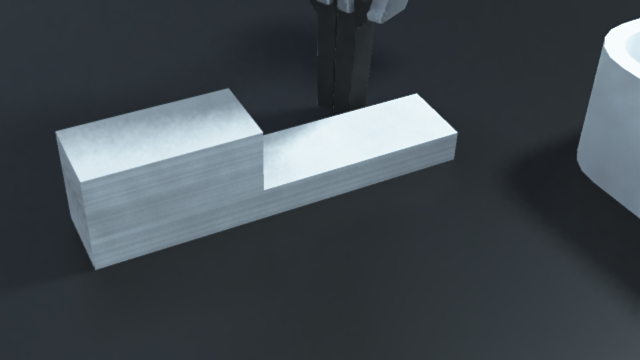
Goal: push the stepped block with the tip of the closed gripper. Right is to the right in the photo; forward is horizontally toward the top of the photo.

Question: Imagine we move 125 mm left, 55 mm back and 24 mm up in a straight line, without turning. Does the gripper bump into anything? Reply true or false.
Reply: false
